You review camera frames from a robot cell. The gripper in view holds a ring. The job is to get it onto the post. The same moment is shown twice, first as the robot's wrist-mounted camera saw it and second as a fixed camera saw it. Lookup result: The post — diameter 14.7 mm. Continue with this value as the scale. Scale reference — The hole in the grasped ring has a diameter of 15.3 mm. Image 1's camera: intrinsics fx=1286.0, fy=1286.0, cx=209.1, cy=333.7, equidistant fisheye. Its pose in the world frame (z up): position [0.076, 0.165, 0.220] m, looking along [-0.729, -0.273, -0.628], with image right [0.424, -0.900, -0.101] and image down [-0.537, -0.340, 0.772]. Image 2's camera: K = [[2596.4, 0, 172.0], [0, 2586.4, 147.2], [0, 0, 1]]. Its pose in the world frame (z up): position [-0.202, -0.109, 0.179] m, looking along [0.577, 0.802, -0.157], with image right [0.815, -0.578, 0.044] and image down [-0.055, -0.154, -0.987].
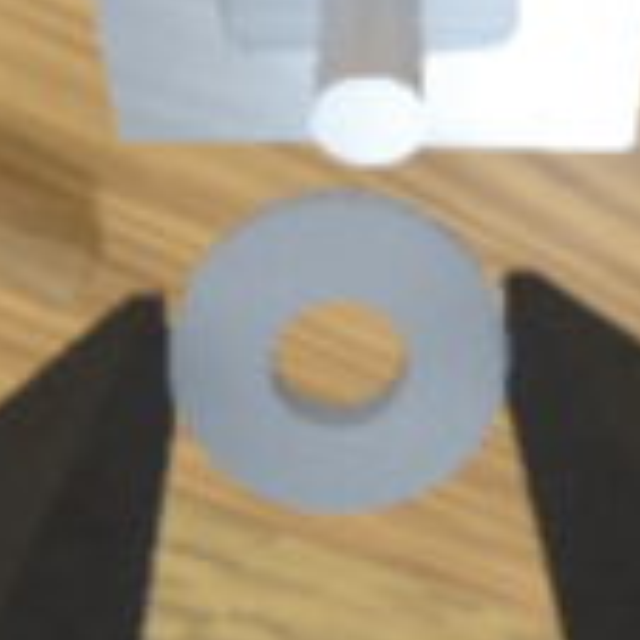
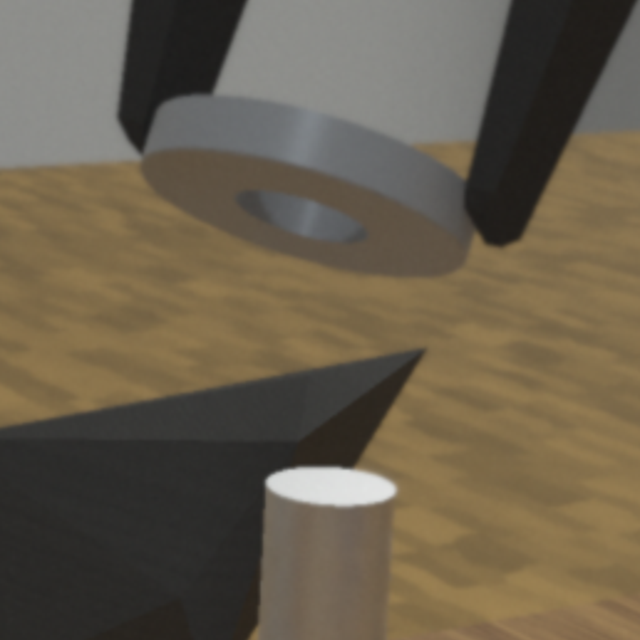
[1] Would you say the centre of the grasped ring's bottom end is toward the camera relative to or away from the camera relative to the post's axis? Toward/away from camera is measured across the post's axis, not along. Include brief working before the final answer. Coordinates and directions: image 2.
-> Image 2: leading end at x=301, y=217, post at x=330, y=485
Image 1: leading end at x=337, y=343, post at x=368, y=122
Let g be the gap along the axis, d the offset away from image 2's camera, and s the offset to the right in image 2
s ≈ -4.9 mm
In image 2 it looks 29.2 mm out along the axis: 0.96 g + 0.28 d = 29.2
In image 1 it looks 25.4 mm out along the axis: 0.66 g - 0.7 d - 0.28 s = 25.4
Solving: g = 31.7 mm, d = -4.4 mm
Answer: Toward
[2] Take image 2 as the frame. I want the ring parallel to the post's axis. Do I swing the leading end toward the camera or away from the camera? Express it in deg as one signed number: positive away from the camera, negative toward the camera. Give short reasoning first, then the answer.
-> If it were straight, the ring would be seen about 80° from end-on
It's seen about 105° from end-on
Its tail end leans 105 - 80 = 25° away from the camera, so its leading end points toward the camera
Answer: 25
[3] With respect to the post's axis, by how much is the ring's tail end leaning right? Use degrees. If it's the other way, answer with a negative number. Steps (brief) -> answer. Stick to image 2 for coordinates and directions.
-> Leading end at x=301, y=217
10 mm back along its center line: x=326, y=134
If it were straight, that would be at x=305, y=127
The difference has a component of 20.3 px right
At about 9.07 px/mm, that's 20.3 / 9.07 = 2.2 mm
Its tail end leans asin(2.2 / 10) = 13° that way, so its leading end points left
Answer: 13
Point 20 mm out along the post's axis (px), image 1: x=366, y=234
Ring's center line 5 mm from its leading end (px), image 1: x=338, y=360
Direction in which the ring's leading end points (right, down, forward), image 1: [0.07, -0.37, 0.92]
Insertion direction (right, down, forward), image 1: [0.10, -0.77, 0.63]
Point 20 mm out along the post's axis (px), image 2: x=340, y=314
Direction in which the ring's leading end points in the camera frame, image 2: [-0.29, 0.92, -0.27]
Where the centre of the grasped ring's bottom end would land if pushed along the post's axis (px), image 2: x=286, y=494
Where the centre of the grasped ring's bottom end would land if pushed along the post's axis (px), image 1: x=345, y=155
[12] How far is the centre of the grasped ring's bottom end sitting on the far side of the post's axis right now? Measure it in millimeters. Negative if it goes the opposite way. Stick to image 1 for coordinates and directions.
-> 6.0
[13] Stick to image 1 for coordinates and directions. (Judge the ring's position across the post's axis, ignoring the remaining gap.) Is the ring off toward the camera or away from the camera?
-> away from the camera
